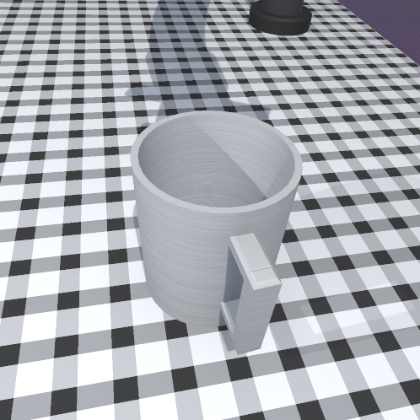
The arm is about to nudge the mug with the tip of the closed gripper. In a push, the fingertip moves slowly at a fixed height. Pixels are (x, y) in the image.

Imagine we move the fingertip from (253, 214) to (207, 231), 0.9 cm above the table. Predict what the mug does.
It slides, and turns counterclockwise by about 30° (seen from above).
